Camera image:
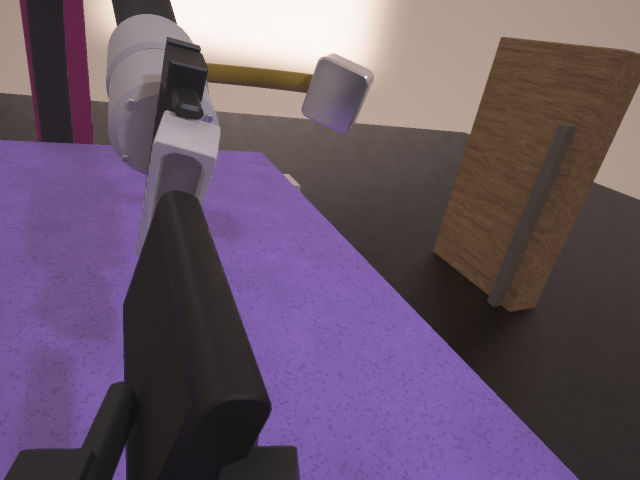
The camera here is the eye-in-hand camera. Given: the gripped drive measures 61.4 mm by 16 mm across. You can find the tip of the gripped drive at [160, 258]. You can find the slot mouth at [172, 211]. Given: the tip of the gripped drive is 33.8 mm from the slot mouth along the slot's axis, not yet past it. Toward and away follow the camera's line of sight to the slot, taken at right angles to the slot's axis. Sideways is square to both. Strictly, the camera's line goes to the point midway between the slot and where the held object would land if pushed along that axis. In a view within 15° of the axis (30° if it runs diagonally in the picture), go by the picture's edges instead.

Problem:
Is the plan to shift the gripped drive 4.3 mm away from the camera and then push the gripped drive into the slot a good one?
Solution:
No. Swing the gripped drive's tail end 11 degrees left and 17 degrees away from the camera, pivoting on its tip. Turn it 8 degrees counterclockwise, as seen from its tail end. Then make that move, and guide it straight in.

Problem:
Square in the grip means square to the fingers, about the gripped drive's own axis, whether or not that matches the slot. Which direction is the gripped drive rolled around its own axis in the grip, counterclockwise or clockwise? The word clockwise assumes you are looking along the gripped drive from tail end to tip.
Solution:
Clockwise
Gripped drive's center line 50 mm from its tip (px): [173, 344]
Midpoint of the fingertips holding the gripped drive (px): [188, 391]
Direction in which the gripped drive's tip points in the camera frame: [-0.38, -0.50, 0.78]
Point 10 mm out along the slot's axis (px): [168, 225]
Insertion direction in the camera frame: [-0.09, -0.70, 0.70]
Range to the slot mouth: 20.9 cm
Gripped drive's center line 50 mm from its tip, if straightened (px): [132, 372]
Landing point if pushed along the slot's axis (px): [173, 204]
